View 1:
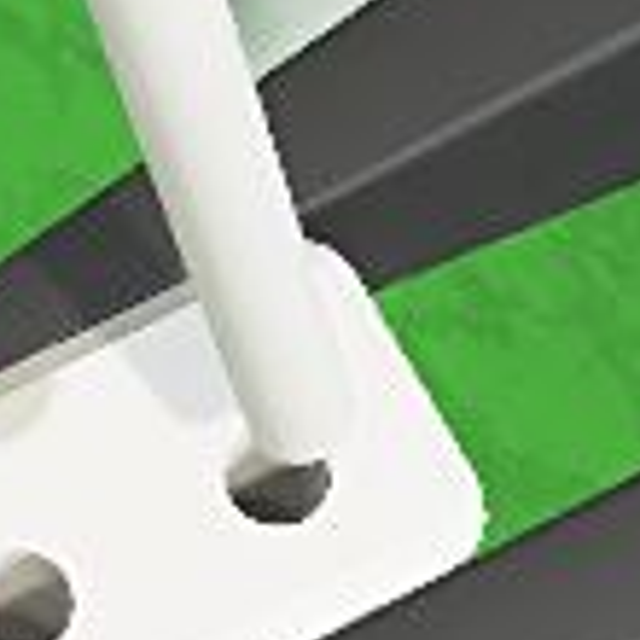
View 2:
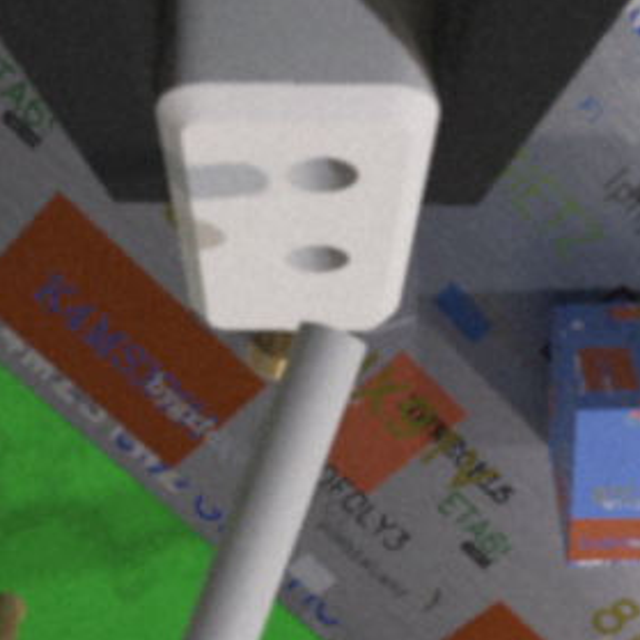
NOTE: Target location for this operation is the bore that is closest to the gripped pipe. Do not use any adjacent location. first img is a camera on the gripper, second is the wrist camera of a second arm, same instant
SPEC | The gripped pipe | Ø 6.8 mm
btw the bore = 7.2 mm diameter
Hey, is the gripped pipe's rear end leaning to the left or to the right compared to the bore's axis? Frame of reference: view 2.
Left
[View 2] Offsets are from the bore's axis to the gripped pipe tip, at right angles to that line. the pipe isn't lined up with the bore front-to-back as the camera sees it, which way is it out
back, away from the camera
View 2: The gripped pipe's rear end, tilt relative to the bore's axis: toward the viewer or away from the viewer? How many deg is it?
Away, 8°
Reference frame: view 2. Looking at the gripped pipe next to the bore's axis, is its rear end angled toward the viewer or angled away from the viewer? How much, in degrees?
Away, 8°
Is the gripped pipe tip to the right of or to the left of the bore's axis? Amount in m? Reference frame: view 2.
Right, 0.0011 m
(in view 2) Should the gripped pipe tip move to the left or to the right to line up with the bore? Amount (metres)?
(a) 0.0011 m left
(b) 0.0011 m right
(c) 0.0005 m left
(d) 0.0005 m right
a
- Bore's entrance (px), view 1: x=276, y=475
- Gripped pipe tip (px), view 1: x=301, y=416
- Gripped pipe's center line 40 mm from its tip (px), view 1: x=163, y=18
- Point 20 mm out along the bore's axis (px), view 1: x=308, y=376
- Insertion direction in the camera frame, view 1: [0.03, 0.30, 0.95]
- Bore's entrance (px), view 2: x=322, y=175
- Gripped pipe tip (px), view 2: x=332, y=335
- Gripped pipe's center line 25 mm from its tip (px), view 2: x=240, y=582
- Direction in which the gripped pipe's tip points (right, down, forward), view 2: [0.35, -0.94, 0.07]
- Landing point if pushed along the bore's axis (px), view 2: x=333, y=179
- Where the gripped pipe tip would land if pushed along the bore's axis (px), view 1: x=276, y=494
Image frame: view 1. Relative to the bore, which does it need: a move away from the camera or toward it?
away
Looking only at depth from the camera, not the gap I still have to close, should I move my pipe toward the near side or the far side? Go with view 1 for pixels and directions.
Toward the far side.
